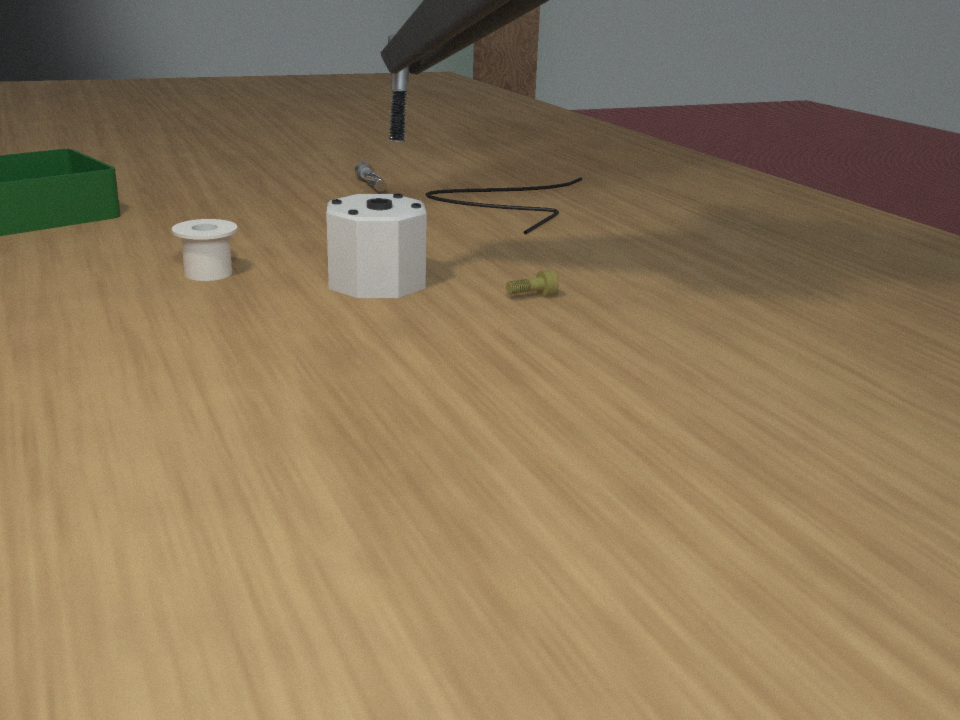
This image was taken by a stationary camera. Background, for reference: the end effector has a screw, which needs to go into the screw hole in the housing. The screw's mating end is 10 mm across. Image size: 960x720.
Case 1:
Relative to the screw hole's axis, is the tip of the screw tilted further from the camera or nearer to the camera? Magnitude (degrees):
nearer, 6°
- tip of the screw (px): (396, 140)
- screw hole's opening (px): (379, 201)
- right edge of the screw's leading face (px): (405, 141)
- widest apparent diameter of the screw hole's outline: 18 px
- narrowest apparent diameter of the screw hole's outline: 4 px
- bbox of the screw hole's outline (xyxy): [370, 199, 388, 203]
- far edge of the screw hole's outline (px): (379, 199)
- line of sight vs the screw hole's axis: 76°
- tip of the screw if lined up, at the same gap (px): (378, 139)
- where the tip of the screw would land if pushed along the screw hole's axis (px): (396, 202)
